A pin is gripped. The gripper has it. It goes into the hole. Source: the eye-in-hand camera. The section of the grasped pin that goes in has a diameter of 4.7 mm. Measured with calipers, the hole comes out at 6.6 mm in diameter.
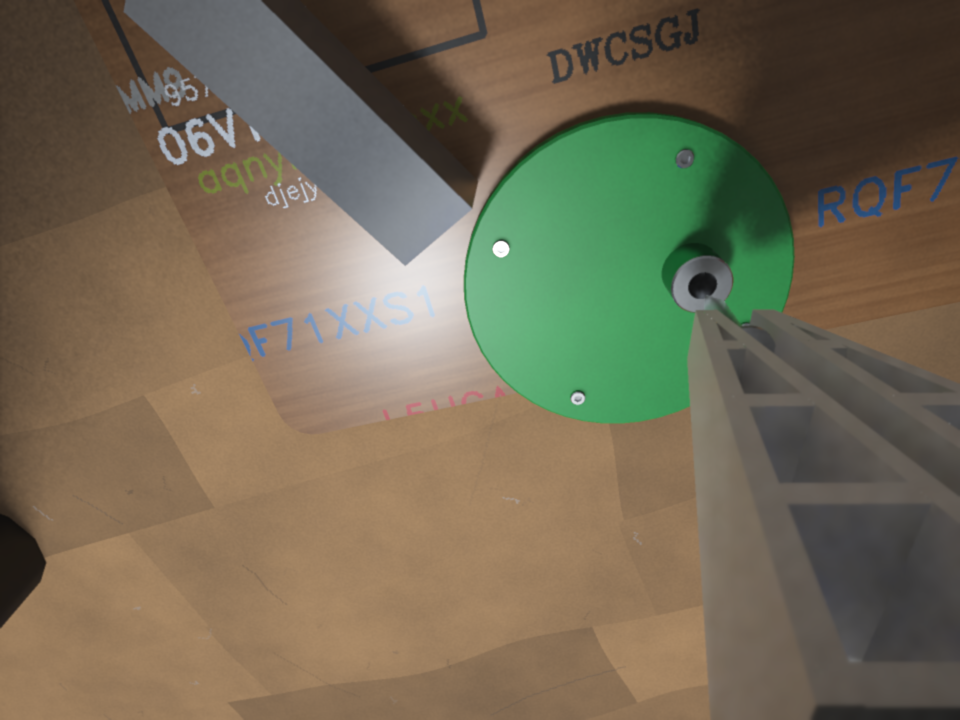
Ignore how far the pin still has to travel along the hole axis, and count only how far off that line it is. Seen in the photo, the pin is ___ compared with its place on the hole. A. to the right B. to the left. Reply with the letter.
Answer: B
